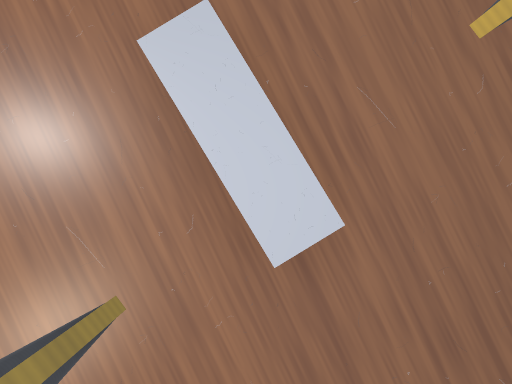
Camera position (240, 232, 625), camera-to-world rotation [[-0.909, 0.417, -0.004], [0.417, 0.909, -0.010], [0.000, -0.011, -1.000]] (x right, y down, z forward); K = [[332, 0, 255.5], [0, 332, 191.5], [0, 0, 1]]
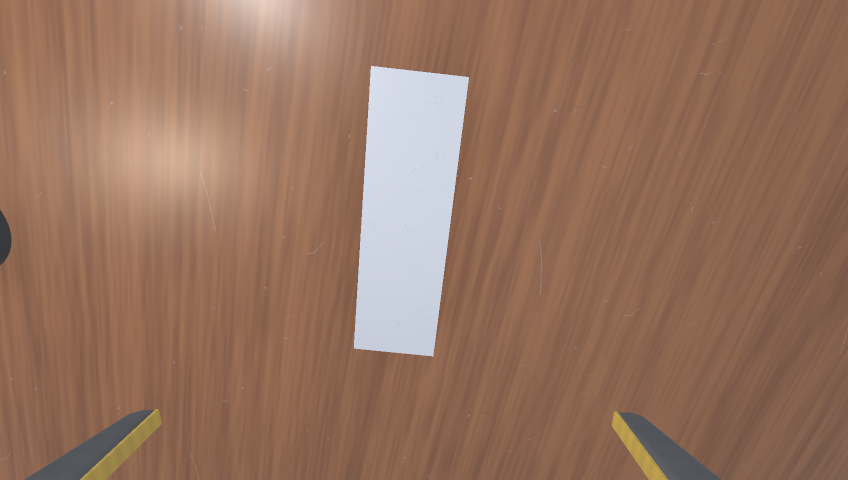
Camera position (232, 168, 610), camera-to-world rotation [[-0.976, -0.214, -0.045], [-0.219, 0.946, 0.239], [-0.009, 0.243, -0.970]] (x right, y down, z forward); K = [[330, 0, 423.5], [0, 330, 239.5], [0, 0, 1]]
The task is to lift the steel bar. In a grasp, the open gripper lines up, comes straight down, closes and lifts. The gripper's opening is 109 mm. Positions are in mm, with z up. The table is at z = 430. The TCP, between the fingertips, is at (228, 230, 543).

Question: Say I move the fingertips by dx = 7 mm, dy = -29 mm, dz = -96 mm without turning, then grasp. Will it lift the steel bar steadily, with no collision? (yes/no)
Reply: yes

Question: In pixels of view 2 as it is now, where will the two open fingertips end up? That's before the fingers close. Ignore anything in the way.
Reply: (297, 220) and (515, 220)
